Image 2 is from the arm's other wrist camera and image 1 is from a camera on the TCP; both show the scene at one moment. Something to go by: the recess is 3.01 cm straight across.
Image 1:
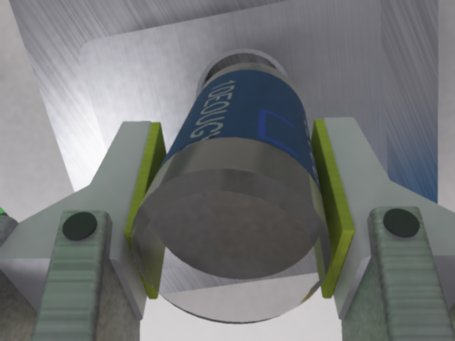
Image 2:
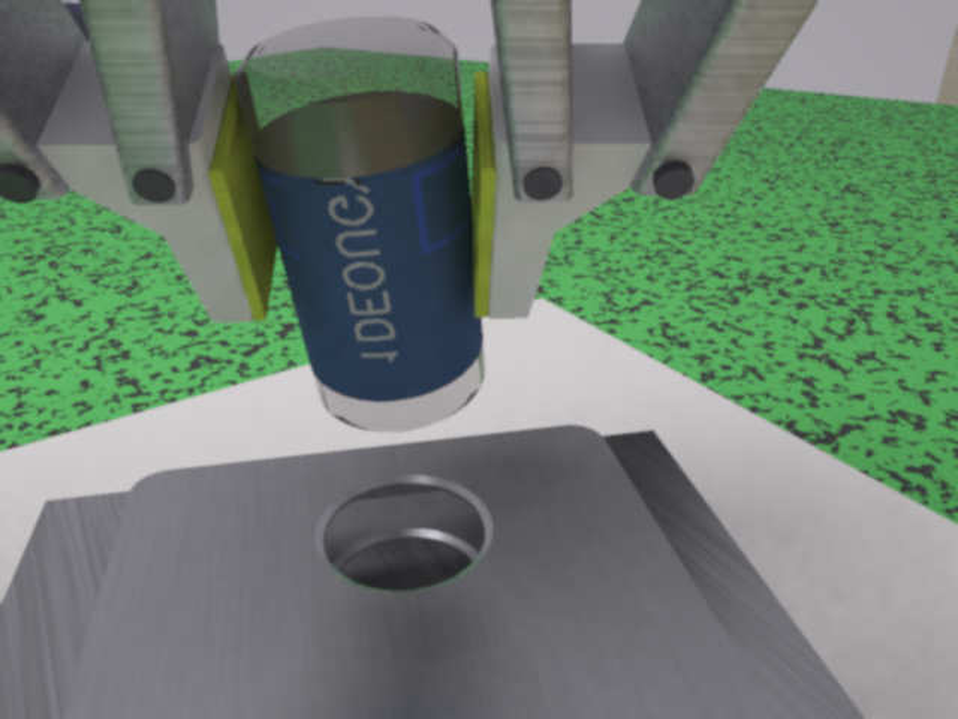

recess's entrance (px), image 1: (243, 99)
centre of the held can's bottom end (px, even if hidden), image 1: (249, 114)
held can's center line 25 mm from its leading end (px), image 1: (242, 159)
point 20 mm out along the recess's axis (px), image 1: (245, 109)
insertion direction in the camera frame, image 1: [0.02, -0.33, 0.94]
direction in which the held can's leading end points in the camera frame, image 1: [0.11, -0.50, 0.86]
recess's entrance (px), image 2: (404, 528)
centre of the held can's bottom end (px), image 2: (403, 382)
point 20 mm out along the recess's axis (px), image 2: (400, 438)
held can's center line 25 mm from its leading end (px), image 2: (380, 254)
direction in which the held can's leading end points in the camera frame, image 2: [0.07, 0.78, 0.63]
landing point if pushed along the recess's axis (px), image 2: (409, 525)
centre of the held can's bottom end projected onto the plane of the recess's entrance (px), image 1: (246, 97)
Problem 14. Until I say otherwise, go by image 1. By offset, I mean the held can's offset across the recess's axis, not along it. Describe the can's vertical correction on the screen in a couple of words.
Move it down
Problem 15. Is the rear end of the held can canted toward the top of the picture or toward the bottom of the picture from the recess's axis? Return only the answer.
down
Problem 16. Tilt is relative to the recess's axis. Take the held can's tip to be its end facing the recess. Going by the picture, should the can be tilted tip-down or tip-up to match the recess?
tip-down
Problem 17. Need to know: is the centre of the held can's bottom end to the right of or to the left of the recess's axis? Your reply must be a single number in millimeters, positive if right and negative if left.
0.9
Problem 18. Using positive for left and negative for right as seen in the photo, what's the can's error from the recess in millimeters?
-0.9 mm
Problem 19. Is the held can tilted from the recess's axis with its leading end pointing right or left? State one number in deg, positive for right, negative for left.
5
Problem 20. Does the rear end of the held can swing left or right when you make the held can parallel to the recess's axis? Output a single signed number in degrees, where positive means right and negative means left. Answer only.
5
